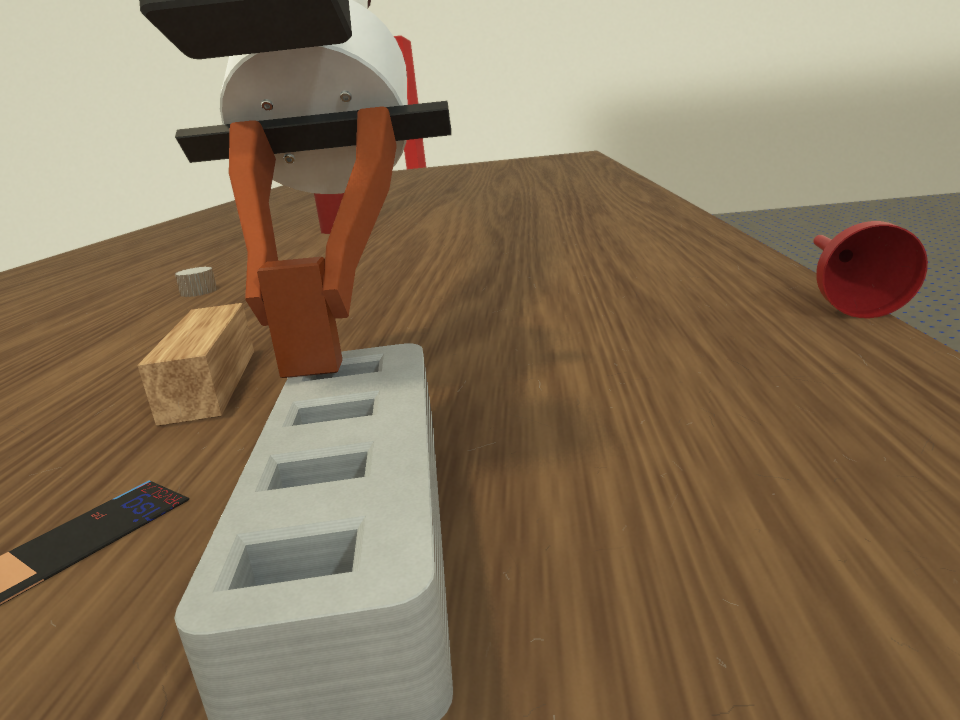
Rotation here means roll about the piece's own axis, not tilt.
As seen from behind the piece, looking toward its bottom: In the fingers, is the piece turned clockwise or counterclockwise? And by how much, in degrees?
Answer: 2 degrees counterclockwise
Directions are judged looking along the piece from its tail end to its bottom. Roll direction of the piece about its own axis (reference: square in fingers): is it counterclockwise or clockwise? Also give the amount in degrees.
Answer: 2 degrees counterclockwise
